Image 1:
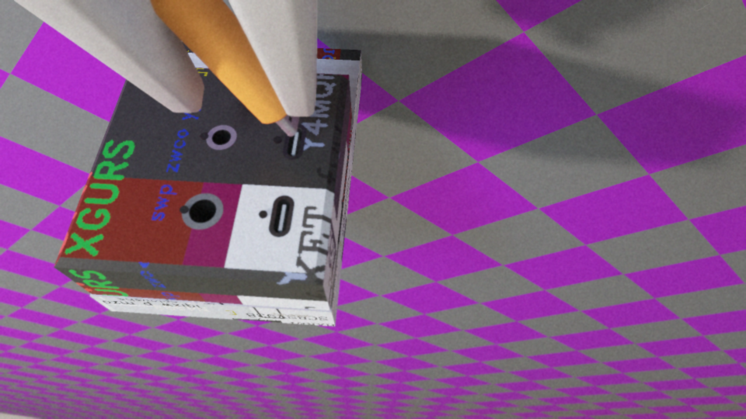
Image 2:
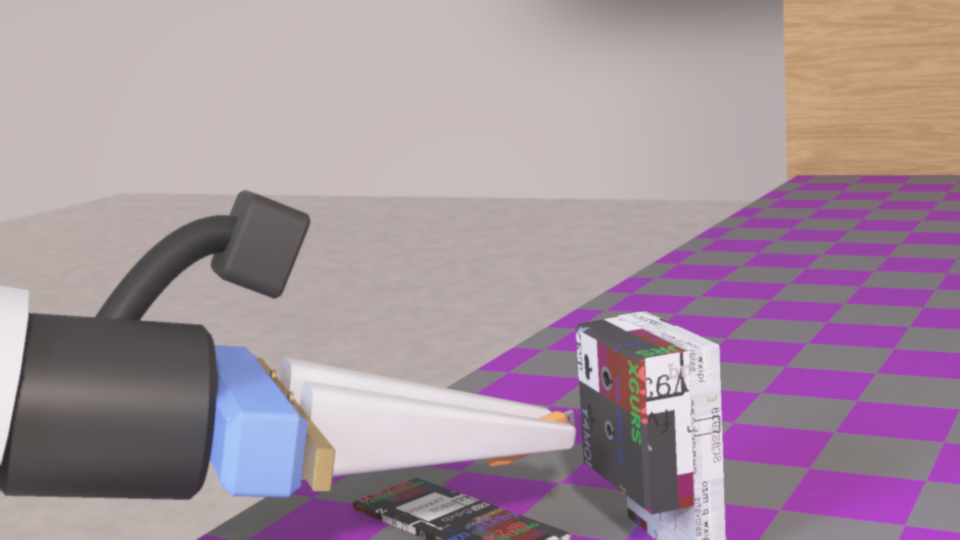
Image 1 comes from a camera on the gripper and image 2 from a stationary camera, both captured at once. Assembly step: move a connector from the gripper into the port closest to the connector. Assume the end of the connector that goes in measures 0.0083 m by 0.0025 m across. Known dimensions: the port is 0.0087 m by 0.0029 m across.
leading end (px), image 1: [294, 122]
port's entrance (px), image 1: [294, 141]
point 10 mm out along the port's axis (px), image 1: [288, 115]
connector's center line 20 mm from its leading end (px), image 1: [241, 64]
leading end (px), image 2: [572, 419]
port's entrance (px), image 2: [589, 416]
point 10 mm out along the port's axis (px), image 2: [566, 421]
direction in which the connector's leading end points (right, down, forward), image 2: [0.72, -0.21, 0.66]
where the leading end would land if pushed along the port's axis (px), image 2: [588, 416]
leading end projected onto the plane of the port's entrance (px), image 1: [298, 140]

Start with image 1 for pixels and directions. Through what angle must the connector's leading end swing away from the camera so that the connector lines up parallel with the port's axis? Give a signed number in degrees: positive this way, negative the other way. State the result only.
9.5

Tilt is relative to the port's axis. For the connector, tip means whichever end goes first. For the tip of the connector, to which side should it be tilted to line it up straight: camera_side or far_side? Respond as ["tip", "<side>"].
["tip", "far_side"]

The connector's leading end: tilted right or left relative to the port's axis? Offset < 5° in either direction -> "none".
right

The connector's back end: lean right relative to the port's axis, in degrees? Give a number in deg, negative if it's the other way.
-22.9

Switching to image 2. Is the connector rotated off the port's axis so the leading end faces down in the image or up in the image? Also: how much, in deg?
9.3° up

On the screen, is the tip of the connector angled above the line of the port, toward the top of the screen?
Yes

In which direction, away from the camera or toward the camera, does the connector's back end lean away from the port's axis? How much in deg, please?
23.0° toward
